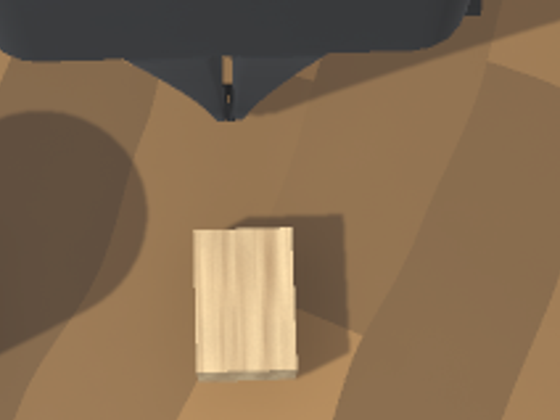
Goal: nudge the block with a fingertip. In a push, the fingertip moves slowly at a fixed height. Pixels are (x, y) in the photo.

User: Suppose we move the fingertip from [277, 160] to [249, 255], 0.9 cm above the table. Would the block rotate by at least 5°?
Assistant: No
